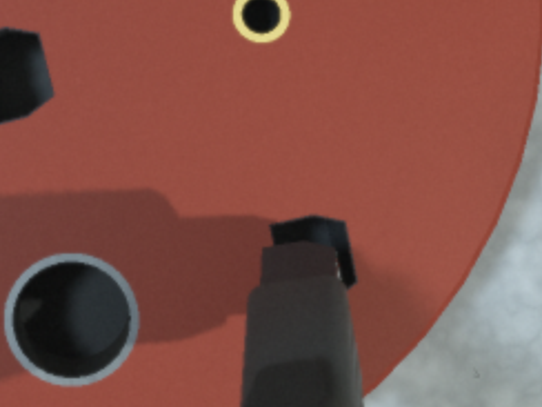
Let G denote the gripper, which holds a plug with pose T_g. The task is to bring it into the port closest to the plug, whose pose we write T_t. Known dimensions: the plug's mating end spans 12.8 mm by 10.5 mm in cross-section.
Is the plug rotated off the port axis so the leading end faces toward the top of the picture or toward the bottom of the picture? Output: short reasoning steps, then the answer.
Leading end at [305, 278]
10 mm back along its center line: [305, 315]
If it were straight, that would be at [317, 288]
The difference has a component of 27.5 px toward the bottom of the picture
At about 7.03 px/mm, that's 27.5 / 7.03 = 3.9 mm
Its back end leans asin(3.9 / 10) = 23° that way, so its leading end points toward the top of the picture
Answer: up
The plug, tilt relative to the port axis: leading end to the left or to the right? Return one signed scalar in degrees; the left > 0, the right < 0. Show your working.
Leading end at [305, 278]
10 mm back along its center line: [305, 315]
If it were straight, that would be at [317, 288]
The difference has a component of 10.4 px to the left
At about 7.02 px/mm, that's 10.4 / 7.02 = 1.5 mm
Its back end leans asin(1.5 / 10) = 9° that way, so its leading end points to the right
Answer: -9
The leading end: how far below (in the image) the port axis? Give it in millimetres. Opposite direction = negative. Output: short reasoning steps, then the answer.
Leading end at [305, 278], port at [315, 260]
Gap along the axis ≈ 5.1 mm
Pushed straight in, it lands at [299, 273]
Its miss has a component of 12.9 px toward the bottom of the picture
Scale that way ≈ 6.46 px/mm
Offset = 12.9 / 6.46 = 2.0 mm
Answer: 2.0
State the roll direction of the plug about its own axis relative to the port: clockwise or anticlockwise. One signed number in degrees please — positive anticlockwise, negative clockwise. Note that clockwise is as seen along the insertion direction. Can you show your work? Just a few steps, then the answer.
Across its leading end, its midline runs from [270, 283] to [339, 273]
Matched to the port, that would run from [270, 283] to [339, 273]
So it's rolled about 0°
Answer: 0
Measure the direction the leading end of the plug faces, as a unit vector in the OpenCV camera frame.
[0.05, -0.63, 0.77]
